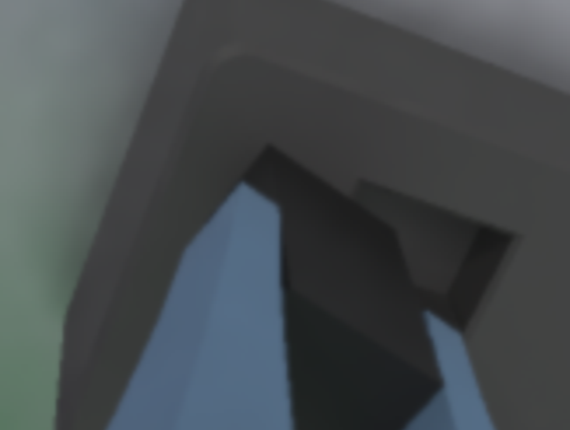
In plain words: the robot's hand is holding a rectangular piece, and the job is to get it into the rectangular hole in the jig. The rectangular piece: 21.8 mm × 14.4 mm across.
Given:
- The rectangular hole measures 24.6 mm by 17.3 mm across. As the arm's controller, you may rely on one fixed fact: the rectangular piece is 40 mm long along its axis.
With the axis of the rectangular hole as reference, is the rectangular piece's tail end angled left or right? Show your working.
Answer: Leading end at (300, 226)
30 mm back along its center line: (321, 339)
If it were straight, that would be at (329, 335)
The difference has a component of 9.0 px left
At about 8.58 px/mm, that's 9.0 / 8.58 = 1.0 mm
Its tail end leans asin(1.0 / 30) = 2° that way, so its leading end points right
Final answer: left
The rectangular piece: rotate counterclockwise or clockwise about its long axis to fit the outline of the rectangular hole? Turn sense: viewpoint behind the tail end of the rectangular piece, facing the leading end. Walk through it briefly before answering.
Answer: Across its leading end, its midline runs from (268, 264) to (333, 186)
Matched to the rectangular hole, that would run from (280, 270) to (321, 180)
So it's rolled about 15° clockwise
Final answer: counterclockwise
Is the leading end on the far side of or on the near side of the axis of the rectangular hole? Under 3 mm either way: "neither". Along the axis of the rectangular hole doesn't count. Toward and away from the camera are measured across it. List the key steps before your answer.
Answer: Leading end at (300, 226), rectangular hole at (415, 264)
Gap along the axis ≈ 5.0 mm
Pushed straight in, it lands at (296, 211)
Its miss has a component of 89.2 px to the near side
Scale that way ≈ 6.27 px/mm
Offset = 89.2 / 6.27 = 14.2 mm
Final answer: near side
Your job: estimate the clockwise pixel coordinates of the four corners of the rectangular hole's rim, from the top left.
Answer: (362, 186), (515, 239), (464, 337), (314, 289)
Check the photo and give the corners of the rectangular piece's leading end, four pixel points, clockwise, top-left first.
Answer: (268, 142), (395, 229), (330, 304), (204, 223)
